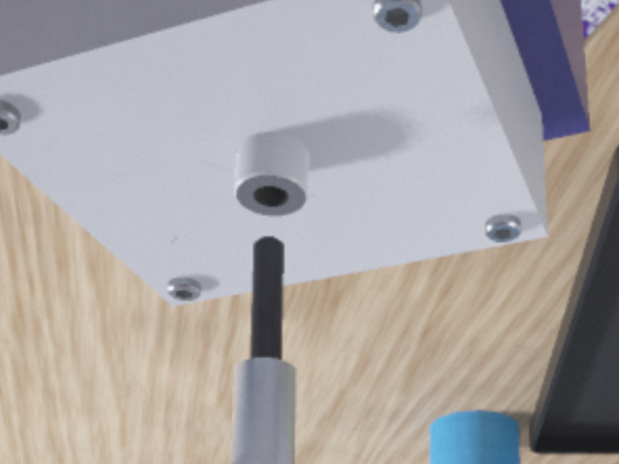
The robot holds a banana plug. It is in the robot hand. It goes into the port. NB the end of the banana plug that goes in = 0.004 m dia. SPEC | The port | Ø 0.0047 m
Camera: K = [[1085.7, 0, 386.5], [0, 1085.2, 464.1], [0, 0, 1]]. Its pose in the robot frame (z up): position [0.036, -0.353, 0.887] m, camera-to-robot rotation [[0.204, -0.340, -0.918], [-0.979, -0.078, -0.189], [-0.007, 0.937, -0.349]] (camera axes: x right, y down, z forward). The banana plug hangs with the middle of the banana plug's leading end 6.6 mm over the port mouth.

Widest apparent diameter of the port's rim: 36 px
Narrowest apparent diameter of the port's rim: 21 px
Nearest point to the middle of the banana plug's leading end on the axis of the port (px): (268, 240)
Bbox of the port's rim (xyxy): [253, 185, 289, 206]

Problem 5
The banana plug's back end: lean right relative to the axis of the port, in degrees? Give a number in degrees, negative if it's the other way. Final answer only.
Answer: 1.2

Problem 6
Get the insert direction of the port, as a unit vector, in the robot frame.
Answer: [0.00, 0.00, -1.00]
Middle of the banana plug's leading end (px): (269, 241)

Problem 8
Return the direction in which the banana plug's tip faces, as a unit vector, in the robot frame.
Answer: [0.04, 0.02, -1.00]

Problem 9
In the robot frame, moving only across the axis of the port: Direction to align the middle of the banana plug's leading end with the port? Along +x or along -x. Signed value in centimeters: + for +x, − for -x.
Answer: 0.0

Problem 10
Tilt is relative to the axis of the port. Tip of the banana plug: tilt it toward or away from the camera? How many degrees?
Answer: Away, 2.1°

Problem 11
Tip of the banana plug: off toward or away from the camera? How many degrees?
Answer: Toward, 2.1°
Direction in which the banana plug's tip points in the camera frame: [-0.01, -0.95, 0.31]
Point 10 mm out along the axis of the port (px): (267, 262)
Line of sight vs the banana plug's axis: 60.3°
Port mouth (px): (271, 196)
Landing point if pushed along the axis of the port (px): (271, 197)
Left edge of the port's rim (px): (253, 194)
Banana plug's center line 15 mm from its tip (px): (266, 347)

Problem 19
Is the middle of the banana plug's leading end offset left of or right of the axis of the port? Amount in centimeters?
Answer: 0.0 cm
